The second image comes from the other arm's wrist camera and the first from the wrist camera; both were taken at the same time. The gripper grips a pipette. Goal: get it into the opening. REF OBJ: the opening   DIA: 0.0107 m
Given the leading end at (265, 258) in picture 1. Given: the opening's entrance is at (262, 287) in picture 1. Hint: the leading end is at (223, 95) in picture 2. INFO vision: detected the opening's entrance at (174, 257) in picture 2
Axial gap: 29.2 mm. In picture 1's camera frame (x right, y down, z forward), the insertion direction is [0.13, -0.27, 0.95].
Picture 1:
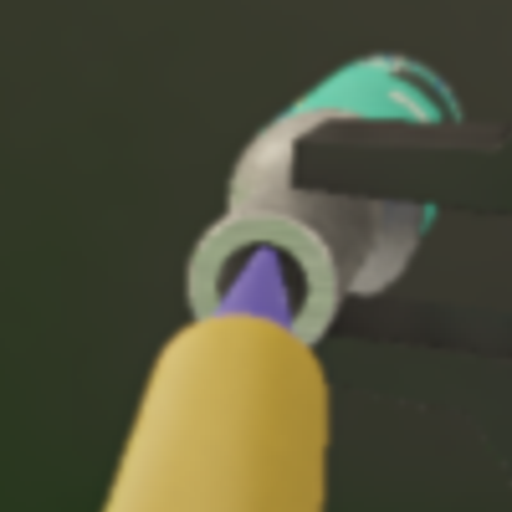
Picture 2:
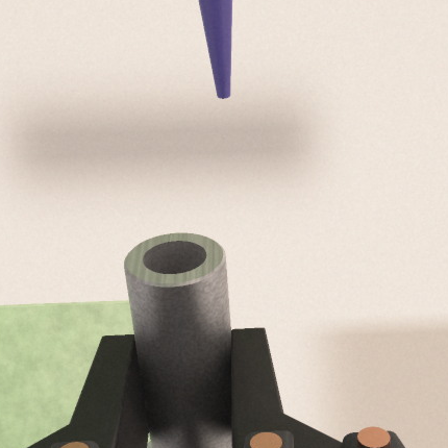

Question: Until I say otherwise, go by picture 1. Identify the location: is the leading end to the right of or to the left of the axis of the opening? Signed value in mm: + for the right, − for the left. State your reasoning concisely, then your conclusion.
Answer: Leading end at (265, 258), opening at (262, 287)
Gap along the axis ≈ 29.2 mm
Pushed straight in, it lands at (312, 204)
Its miss has a component of 51.1 px to the right
Scale that way ≈ 8.87 px/mm
Offset = 51.1 / 8.87 = 5.8 mm
=> 5.8

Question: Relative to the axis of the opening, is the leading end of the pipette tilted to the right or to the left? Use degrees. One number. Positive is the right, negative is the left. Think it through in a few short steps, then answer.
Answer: Leading end at (265, 258)
50 mm back along its center line: (232, 429)
If it were straight, that would be at (138, 409)
The difference has a component of 92.9 px to the right
At about 14.22 px/mm, that's 92.9 / 14.22 = 6.5 mm
Its rear end leans asin(6.5 / 50) = 7° that way, so its leading end points to the left
=> -7

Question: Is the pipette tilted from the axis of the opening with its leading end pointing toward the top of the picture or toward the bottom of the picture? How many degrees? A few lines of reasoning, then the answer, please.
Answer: Leading end at (265, 258)
50 mm back along its center line: (232, 429)
If it were straight, that would be at (138, 409)
The difference has a component of 18.3 px toward the bottom of the picture
At about 13.94 px/mm, that's 18.3 / 13.94 = 1.3 mm
Its rear end leans asin(1.3 / 50) = 1° that way, so its leading end points toward the top of the picture
=> Up, 1 deg

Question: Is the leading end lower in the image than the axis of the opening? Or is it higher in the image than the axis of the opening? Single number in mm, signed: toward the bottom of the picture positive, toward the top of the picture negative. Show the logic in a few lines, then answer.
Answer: Leading end at (265, 258), opening at (262, 287)
Gap along the axis ≈ 29.2 mm
Pushed straight in, it lands at (312, 204)
Its miss has a component of 84.5 px toward the top of the picture
Scale that way ≈ 8.8 px/mm
Offset = 84.5 / 8.8 = 9.6 mm
=> -9.6
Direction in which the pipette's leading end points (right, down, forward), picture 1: [0.00, -0.30, 0.95]
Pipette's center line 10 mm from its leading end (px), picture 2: (218, 28)
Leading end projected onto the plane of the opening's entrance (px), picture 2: (235, 269)

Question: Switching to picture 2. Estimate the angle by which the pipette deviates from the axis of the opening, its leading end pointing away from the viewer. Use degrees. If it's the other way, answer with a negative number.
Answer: 8

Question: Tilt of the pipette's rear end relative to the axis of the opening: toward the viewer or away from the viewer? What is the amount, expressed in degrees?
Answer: Toward, 8 deg
